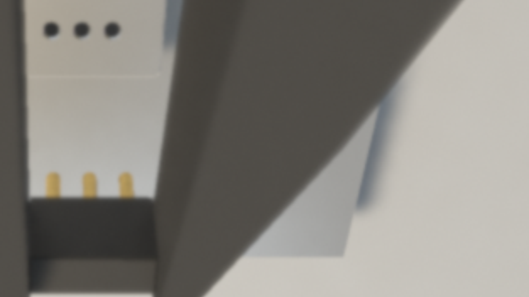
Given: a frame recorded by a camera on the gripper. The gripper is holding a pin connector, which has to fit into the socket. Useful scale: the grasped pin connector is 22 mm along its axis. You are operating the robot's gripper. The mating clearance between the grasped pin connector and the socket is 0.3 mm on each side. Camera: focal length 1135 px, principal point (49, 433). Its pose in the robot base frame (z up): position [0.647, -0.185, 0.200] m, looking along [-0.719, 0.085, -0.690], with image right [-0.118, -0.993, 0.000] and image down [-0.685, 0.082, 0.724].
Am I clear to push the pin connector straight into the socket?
Yes. It's lined up and straight, so push it straight in.
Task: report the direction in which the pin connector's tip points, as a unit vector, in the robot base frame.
[0.00, 0.00, -1.00]
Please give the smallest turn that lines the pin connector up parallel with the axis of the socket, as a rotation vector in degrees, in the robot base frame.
[0, 0, 0]
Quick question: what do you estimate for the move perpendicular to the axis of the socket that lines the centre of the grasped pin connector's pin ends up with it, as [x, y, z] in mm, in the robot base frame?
[0.0, 0.1, 0.0]
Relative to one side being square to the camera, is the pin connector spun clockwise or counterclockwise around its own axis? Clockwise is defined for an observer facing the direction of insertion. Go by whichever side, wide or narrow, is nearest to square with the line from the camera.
Clockwise
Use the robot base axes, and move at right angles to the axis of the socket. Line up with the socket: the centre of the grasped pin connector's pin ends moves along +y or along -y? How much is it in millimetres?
0 mm
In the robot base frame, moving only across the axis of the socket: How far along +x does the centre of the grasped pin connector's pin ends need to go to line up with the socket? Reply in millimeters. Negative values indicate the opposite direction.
0
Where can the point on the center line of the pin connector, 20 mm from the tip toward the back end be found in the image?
(92, 266)
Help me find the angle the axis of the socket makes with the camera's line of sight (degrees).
27°
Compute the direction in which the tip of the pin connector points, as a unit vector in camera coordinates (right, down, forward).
[0.00, -0.72, 0.69]
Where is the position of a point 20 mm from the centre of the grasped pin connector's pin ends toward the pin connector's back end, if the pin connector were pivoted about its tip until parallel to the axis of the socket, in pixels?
(93, 266)
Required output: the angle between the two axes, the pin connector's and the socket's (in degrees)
0°
